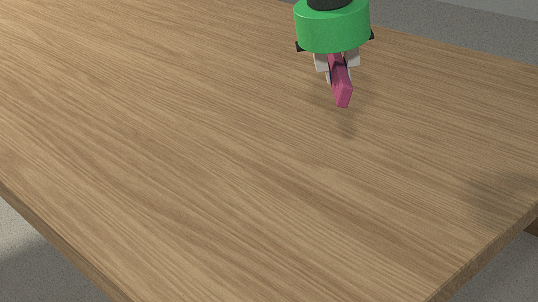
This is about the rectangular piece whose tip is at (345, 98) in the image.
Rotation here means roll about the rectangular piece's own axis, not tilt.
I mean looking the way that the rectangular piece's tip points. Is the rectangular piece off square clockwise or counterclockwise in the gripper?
counterclockwise
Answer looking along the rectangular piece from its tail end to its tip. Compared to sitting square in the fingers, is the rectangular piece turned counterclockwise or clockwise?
counterclockwise
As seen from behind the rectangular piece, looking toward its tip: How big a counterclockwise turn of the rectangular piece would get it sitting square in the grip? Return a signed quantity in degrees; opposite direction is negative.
-20
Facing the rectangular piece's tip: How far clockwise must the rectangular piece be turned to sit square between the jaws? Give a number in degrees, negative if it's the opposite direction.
-20
